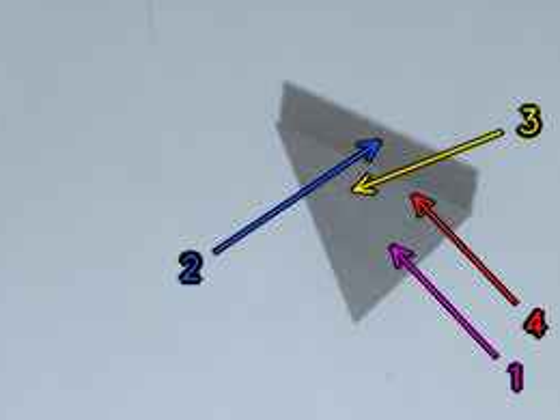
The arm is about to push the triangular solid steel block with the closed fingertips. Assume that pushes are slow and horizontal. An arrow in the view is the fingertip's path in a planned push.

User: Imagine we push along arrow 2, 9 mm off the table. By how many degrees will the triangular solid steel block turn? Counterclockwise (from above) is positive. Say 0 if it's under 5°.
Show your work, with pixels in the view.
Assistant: The push goes from (215, 251) to (378, 142).
In the view, it goes mostly right.
The center of mass is at (367, 219).
The push's line passes above the center of mass.
Pushing right, above the center of mass, turns it clockwise.
Answer: -51
